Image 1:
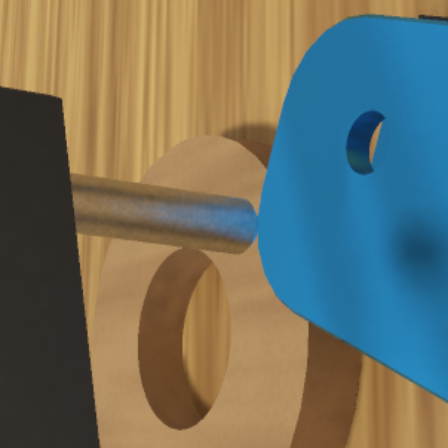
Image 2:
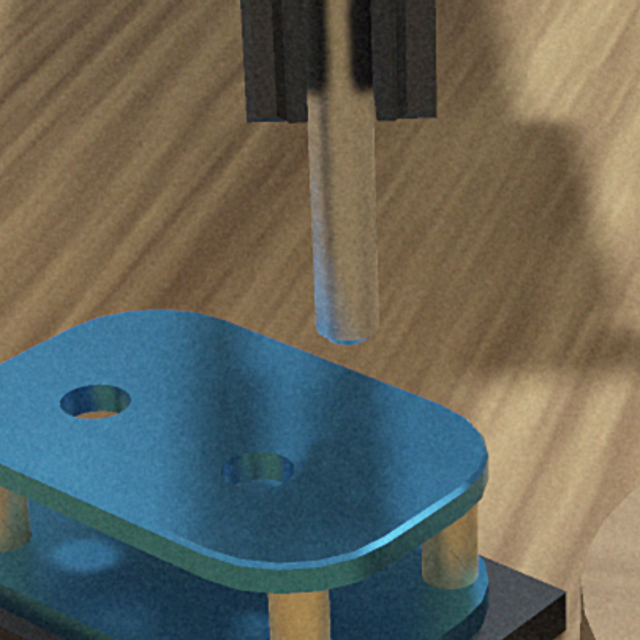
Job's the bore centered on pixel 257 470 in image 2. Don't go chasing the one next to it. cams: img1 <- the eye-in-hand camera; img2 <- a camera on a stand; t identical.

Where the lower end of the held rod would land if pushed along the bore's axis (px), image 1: (330, 239)
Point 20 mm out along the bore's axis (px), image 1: (182, 110)
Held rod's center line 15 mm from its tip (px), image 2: (342, 173)
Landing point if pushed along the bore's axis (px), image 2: (351, 430)
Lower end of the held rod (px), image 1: (248, 227)
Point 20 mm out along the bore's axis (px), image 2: (245, 258)
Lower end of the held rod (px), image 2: (347, 335)
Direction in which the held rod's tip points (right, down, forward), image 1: [0.95, 0.13, 0.30]

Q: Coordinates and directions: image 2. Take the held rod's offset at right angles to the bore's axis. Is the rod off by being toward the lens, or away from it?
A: Away from the lens, 6.2 mm.

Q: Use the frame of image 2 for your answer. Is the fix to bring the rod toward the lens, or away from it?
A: Toward the lens, 6.2 mm.
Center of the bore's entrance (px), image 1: (367, 142)

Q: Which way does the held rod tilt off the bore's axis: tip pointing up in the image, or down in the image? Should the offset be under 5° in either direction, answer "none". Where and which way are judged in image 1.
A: none
